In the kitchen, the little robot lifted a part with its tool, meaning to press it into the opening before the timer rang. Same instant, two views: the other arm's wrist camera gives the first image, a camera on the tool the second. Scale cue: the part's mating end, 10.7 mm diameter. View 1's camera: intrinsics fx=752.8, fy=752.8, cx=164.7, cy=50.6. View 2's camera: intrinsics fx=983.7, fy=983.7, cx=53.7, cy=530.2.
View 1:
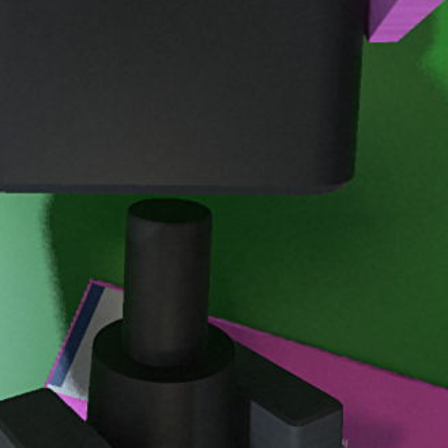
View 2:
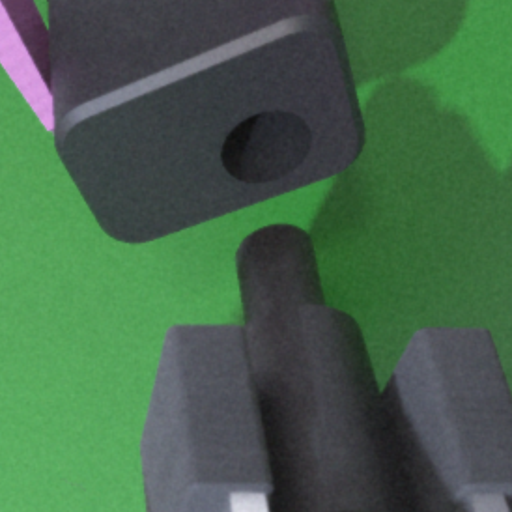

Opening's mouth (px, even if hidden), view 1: (205, 153)
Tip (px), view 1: (169, 209)
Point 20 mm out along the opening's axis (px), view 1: (198, 327)
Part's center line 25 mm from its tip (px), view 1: (161, 401)
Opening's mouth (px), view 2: (266, 148)
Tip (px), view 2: (273, 250)
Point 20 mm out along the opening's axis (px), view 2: (287, 260)
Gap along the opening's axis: 9.3 mm
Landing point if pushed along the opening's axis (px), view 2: (264, 201)
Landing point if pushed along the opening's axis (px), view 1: (172, 135)
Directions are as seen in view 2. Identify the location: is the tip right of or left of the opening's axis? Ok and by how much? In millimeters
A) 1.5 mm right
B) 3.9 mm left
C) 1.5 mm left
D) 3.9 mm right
C
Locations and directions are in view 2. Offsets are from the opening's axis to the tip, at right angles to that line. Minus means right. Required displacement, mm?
-1.5 mm
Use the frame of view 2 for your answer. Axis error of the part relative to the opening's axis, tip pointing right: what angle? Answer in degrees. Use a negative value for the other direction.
0.0
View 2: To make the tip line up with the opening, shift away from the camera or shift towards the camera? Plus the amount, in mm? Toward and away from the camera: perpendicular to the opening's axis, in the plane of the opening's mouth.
Towards, 9.5 mm
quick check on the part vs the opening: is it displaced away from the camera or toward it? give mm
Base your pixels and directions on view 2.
away from the camera, 9.5 mm
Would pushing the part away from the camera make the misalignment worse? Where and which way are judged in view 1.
Yes
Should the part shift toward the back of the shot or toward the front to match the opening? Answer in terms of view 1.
Toward the front
